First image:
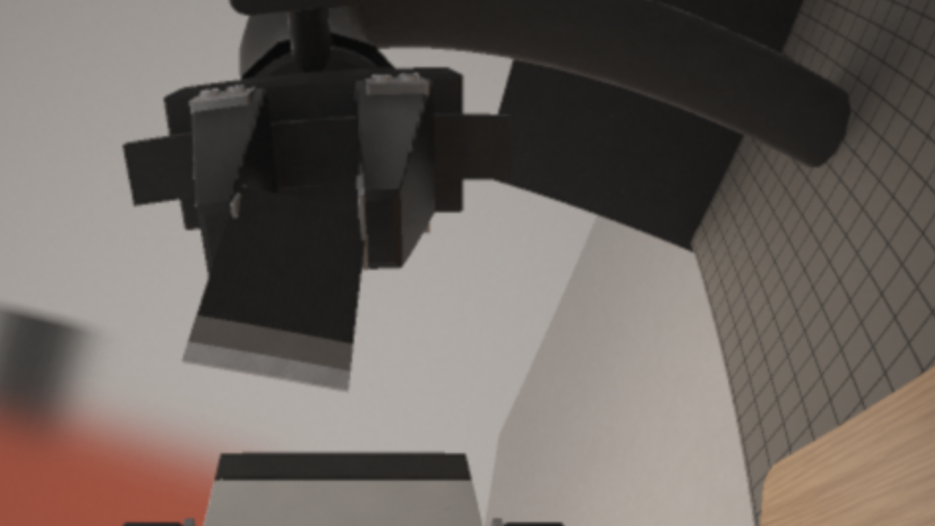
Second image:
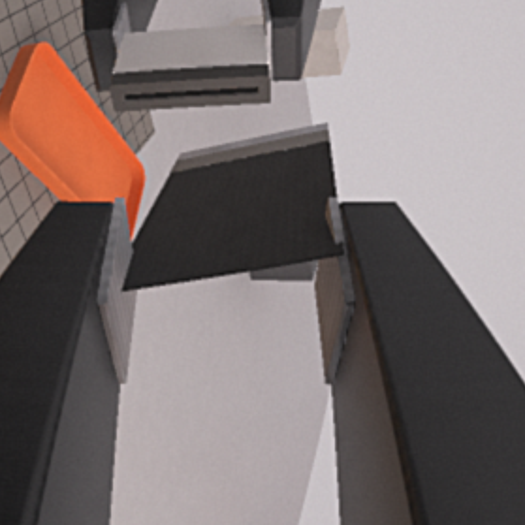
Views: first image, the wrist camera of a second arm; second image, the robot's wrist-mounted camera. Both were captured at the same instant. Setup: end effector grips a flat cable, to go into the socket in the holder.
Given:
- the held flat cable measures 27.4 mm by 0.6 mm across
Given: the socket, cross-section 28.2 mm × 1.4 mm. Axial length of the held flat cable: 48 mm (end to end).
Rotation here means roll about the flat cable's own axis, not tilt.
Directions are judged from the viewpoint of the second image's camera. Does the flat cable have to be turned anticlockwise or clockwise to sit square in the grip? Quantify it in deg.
clockwise, 14.6°
